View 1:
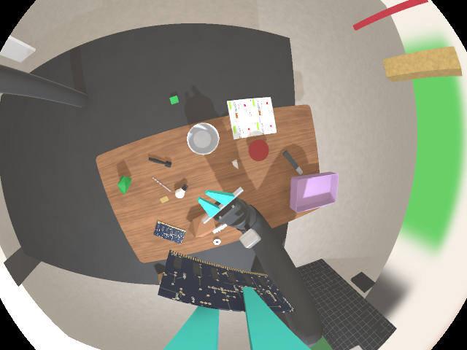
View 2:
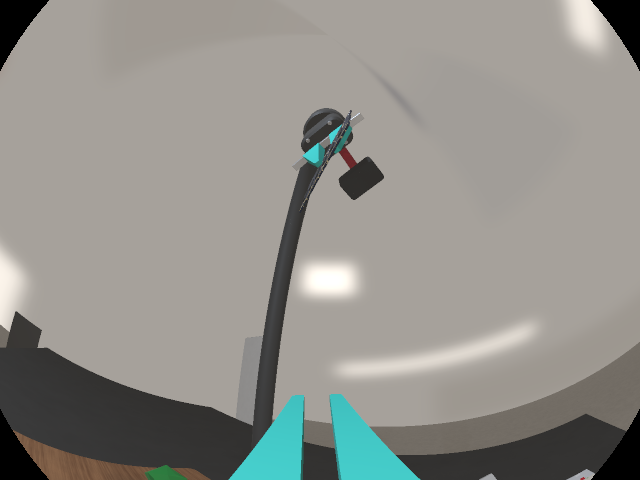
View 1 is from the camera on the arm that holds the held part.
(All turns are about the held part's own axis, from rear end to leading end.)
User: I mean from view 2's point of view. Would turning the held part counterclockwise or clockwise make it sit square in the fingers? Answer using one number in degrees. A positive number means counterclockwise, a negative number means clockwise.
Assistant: -24
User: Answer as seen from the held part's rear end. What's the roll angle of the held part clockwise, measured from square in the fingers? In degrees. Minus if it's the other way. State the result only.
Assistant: 24
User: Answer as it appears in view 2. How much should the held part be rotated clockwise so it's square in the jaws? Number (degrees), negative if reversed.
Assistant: 24
